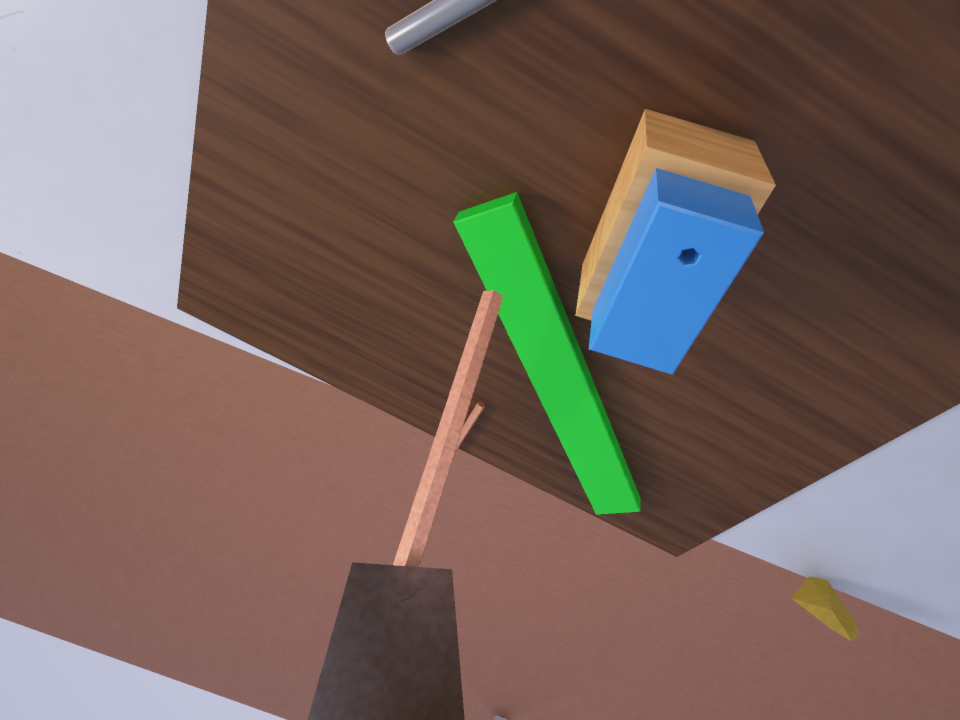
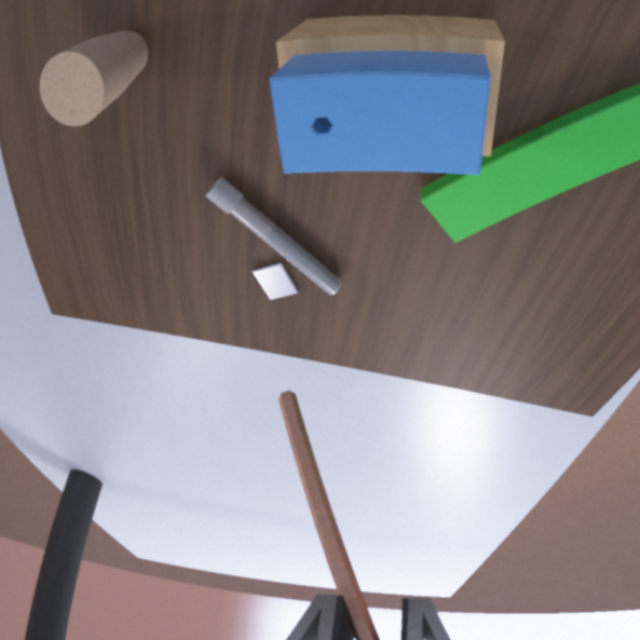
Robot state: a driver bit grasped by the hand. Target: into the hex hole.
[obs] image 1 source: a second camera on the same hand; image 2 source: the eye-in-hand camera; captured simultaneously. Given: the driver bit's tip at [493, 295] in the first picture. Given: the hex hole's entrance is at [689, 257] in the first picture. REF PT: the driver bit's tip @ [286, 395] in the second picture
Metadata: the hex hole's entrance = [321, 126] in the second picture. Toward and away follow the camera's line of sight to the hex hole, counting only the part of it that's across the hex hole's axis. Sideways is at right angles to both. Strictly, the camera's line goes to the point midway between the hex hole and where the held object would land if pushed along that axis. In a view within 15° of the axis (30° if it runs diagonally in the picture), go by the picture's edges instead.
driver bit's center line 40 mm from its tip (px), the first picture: [426, 504]
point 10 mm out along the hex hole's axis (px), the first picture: [692, 278]
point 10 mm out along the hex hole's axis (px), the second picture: [312, 142]
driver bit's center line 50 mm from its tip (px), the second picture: [352, 601]
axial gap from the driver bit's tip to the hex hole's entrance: 47 mm
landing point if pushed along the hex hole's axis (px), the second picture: [321, 265]
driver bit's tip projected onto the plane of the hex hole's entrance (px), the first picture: [529, 191]
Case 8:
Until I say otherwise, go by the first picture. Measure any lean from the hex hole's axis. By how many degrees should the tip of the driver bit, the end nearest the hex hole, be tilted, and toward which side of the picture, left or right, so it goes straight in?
7° to the left
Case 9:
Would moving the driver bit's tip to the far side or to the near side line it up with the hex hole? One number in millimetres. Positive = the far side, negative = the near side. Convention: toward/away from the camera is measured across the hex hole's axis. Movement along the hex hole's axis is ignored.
+18
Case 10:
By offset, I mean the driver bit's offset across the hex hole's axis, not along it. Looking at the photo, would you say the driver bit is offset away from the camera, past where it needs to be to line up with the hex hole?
No
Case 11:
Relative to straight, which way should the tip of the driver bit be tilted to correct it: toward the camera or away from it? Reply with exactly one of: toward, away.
away
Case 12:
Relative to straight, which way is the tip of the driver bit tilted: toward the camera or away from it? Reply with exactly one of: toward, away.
toward
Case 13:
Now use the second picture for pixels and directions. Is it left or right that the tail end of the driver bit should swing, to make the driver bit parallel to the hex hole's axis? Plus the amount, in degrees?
left, 22 deg
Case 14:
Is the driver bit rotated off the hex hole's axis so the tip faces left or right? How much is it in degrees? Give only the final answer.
left, 22 deg
